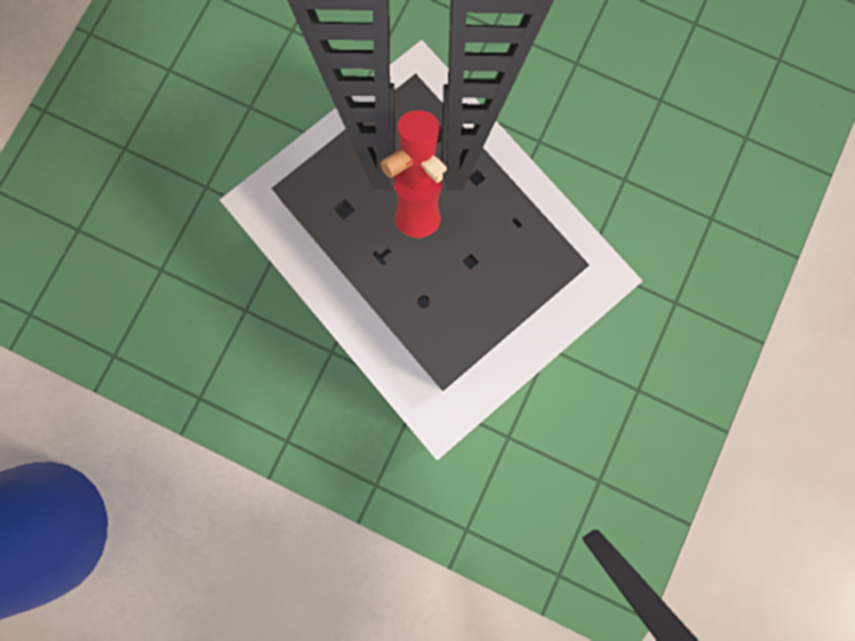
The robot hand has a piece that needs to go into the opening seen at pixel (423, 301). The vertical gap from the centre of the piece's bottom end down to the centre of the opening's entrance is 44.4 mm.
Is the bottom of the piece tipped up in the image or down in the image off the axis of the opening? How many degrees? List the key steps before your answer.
Bottom at (417, 232)
30 mm back along its center line: (418, 141)
If it were straight, that would be at (414, 186)
The difference has a component of 47.6 px up in the image
At about 5.17 px/mm, that's 47.6 / 5.17 = 9.2 mm
Its tail end leans asin(9.2 / 30) = 18° that way, so its bottom points down in the image
=> down, 18°
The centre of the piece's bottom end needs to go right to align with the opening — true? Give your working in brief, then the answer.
Bottom at (417, 232), opening at (423, 301)
Gap along the axis ≈ 44.4 mm
Pushed straight in, it lands at (419, 271)
Its miss has a component of 3.8 px left
Scale that way ≈ 3.21 px/mm
Offset = 3.8 / 3.21 = 1.2 mm
=> yes
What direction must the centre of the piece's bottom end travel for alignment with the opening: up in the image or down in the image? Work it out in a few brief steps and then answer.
Bottom at (417, 232), opening at (423, 301)
Gap along the axis ≈ 44.4 mm
Pushed straight in, it lands at (419, 271)
Its miss has a component of 29.5 px up in the image
Scale that way ≈ 3.16 px/mm
Offset = 29.5 / 3.16 = 9.3 mm
=> down
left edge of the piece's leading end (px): (409, 231)
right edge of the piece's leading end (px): (425, 232)
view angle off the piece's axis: 34°
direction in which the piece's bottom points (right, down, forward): [-0.02, 0.42, 0.91]
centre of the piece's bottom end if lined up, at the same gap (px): (422, 270)
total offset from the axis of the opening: 9.4 mm
